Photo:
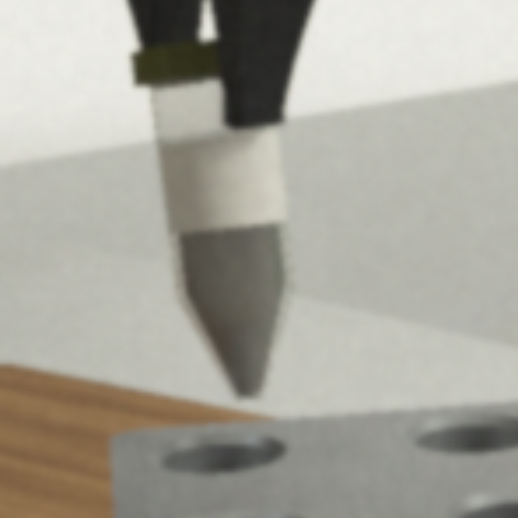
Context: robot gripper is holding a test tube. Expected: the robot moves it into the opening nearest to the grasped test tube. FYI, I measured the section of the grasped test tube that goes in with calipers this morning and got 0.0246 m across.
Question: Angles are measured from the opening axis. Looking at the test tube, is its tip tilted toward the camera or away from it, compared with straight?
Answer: toward

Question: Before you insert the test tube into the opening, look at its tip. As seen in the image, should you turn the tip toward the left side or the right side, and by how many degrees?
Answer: The left side, 4 degrees

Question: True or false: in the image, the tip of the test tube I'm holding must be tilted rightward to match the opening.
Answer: False

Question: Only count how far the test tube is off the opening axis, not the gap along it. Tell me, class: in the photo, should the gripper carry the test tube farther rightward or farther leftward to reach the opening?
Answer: It should carry it farther leftward.
